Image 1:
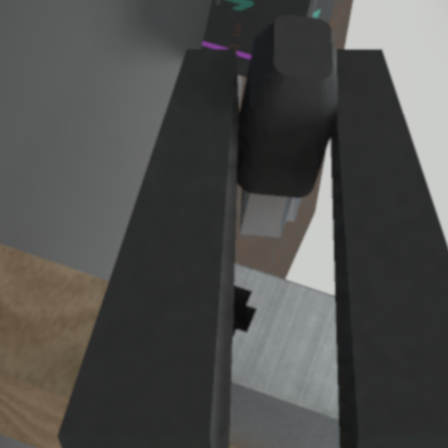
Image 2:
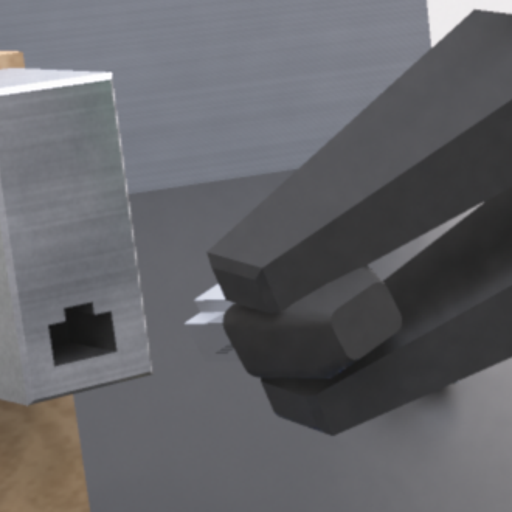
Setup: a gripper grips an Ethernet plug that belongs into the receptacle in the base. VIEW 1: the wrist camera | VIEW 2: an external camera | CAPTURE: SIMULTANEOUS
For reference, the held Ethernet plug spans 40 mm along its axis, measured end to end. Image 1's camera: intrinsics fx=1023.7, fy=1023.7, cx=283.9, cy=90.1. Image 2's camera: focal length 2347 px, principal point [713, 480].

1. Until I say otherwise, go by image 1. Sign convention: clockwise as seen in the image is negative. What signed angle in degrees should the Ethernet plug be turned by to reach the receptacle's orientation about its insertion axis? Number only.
-19
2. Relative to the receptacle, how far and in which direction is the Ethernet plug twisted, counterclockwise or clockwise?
It's twisted 19° counterclockwise.
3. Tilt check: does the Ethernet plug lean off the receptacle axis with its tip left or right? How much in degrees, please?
left, 7°
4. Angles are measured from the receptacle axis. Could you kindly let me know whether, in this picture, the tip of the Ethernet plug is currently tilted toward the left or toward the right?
The tip is tilted toward the left.
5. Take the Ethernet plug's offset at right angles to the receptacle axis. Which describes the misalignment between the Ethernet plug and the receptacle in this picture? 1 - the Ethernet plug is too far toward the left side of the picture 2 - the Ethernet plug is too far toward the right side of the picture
2
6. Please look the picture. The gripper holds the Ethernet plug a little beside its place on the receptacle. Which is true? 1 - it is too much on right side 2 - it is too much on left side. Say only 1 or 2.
1
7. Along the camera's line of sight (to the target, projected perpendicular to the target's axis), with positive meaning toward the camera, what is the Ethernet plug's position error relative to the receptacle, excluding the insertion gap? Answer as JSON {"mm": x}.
{"mm": 2.7}
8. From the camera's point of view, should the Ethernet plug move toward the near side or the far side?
Toward the far side.
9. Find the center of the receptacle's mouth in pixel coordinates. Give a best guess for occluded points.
[224, 311]
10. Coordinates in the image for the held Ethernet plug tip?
[260, 206]
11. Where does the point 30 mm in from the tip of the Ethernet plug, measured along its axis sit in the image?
[291, 91]
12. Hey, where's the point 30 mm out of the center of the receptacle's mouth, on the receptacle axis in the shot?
[223, 229]
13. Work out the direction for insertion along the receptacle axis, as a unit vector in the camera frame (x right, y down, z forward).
[-0.04, 0.64, 0.77]
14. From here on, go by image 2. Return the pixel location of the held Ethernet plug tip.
[221, 322]
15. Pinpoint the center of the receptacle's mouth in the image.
[83, 338]
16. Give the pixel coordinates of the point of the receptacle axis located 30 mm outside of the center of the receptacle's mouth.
[183, 358]
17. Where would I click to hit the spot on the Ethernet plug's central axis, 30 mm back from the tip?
[329, 321]
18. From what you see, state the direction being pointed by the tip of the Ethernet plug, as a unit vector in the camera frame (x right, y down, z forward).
[-0.68, -0.04, 0.74]
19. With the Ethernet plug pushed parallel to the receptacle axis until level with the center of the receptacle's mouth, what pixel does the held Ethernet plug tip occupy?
[79, 298]
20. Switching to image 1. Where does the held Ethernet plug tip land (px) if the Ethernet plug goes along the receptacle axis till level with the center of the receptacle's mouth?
[256, 324]
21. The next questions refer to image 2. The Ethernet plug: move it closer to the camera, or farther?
Farther
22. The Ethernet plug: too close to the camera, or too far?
Too close
